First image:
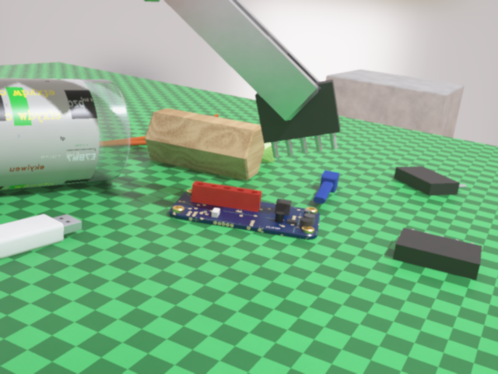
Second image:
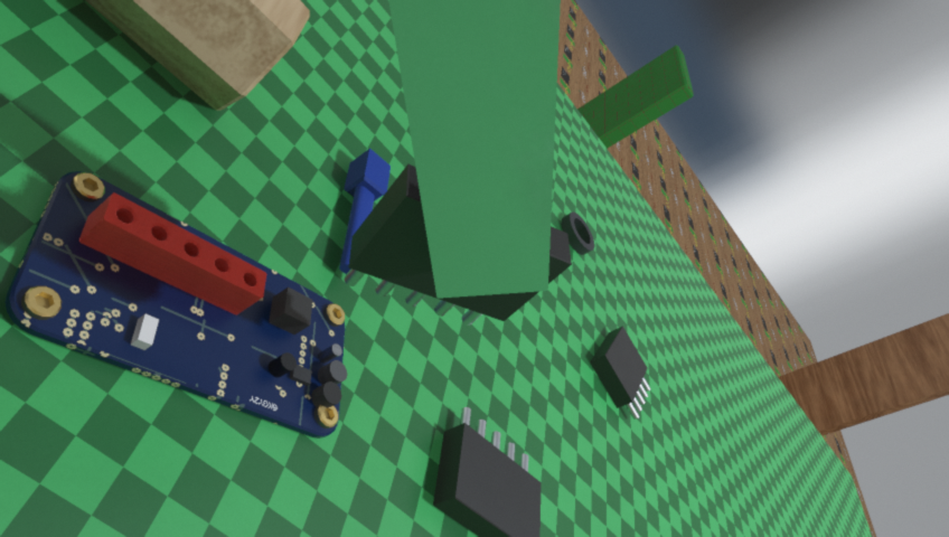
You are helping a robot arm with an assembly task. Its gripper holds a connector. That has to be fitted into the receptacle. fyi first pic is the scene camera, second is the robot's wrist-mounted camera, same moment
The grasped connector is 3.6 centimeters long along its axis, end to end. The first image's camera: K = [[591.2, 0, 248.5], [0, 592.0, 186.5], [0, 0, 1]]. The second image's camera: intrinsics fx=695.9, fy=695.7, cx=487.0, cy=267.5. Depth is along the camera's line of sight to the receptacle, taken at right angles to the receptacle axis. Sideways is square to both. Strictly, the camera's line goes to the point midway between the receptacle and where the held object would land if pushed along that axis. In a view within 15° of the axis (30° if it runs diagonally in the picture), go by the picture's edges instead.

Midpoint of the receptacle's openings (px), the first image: [227, 187]
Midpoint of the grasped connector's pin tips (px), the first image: [305, 152]
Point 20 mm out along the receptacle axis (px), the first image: [230, 154]
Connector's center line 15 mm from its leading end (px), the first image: [300, 125]
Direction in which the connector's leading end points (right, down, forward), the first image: [0.19, 0.94, 0.28]
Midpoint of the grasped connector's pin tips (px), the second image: [411, 301]
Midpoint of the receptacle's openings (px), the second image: [192, 248]
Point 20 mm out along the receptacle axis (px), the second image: [245, 207]
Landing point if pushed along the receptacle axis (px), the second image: [330, 347]
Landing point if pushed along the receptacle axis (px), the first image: [297, 203]

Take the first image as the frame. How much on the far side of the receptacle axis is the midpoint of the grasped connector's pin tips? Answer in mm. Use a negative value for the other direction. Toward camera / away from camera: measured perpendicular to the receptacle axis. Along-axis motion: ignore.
-12.5

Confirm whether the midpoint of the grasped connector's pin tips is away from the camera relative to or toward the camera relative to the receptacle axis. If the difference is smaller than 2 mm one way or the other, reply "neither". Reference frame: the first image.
Toward

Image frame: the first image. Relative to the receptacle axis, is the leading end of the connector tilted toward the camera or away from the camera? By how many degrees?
0°

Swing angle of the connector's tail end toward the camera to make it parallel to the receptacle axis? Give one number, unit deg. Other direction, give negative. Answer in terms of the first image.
0

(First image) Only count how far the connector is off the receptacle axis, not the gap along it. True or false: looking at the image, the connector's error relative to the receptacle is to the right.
True

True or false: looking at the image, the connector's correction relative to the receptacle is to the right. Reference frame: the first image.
False

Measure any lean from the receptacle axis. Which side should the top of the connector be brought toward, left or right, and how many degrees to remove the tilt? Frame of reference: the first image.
Right, 17°

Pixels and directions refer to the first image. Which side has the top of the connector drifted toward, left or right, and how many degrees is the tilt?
Left, 17°

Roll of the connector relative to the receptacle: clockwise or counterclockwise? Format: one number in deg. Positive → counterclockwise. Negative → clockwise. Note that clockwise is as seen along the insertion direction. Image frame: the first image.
-1

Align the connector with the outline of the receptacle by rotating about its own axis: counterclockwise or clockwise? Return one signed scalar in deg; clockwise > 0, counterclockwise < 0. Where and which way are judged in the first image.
-1
